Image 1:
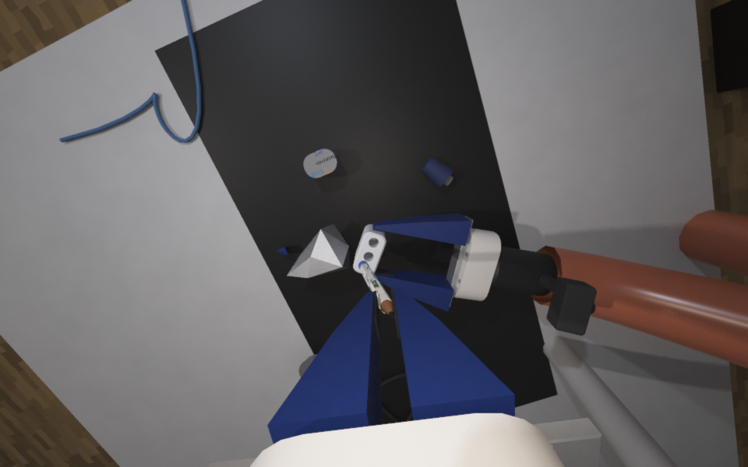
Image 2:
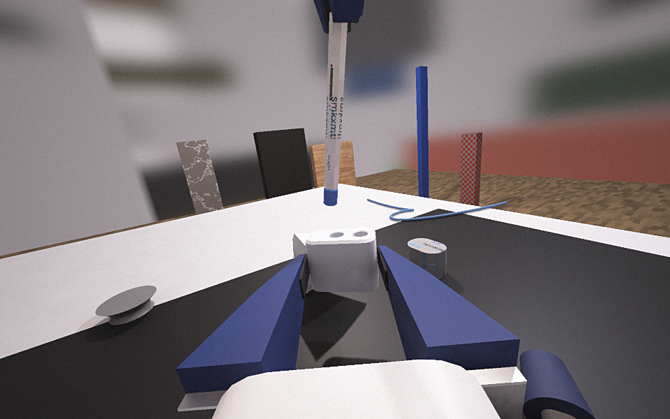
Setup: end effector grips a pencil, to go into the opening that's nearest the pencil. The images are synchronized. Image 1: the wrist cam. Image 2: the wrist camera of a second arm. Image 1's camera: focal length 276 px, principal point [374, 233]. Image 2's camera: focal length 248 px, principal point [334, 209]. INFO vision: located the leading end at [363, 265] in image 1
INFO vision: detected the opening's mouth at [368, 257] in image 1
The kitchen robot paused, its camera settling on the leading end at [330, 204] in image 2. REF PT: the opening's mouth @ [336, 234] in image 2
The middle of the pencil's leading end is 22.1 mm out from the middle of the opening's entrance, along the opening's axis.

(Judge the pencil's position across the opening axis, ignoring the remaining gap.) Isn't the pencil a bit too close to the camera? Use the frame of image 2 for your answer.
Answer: No

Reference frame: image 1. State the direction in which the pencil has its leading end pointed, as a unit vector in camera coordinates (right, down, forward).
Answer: [-0.17, -0.12, 0.98]

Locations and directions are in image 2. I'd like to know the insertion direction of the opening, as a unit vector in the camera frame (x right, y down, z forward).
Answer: [0.11, 0.96, 0.26]

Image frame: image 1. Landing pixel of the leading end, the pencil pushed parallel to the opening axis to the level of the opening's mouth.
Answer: [363, 258]

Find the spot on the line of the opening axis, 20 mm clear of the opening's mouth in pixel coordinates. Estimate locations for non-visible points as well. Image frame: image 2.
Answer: [333, 208]

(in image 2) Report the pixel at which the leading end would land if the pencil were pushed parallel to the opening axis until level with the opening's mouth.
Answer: [333, 232]

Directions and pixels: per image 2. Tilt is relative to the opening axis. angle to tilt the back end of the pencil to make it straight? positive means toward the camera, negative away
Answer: -9.1°

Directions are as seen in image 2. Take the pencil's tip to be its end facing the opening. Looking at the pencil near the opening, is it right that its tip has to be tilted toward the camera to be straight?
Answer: Yes

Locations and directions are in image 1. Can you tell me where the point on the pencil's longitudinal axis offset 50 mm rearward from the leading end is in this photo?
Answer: [370, 278]

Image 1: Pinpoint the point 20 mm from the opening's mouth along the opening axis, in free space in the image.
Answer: [368, 263]

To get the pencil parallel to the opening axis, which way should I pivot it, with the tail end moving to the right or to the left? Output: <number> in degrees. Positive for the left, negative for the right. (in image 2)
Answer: 8.8

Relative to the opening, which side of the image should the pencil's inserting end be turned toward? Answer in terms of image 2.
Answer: Right
